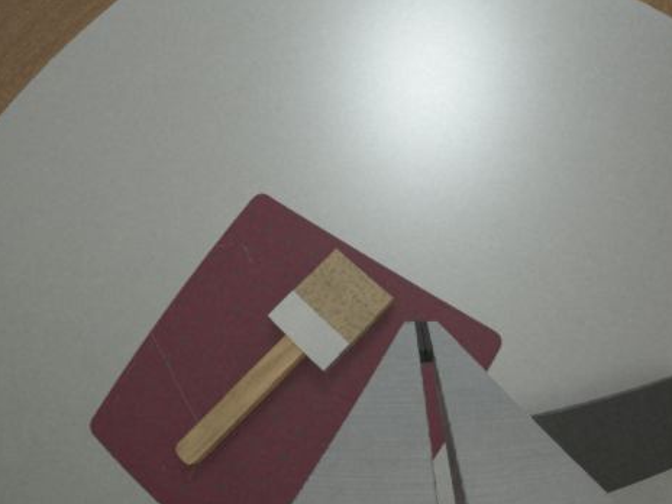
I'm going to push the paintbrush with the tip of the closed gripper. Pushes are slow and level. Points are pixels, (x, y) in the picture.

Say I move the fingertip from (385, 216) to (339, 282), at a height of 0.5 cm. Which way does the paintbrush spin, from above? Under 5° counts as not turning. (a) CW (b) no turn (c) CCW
b
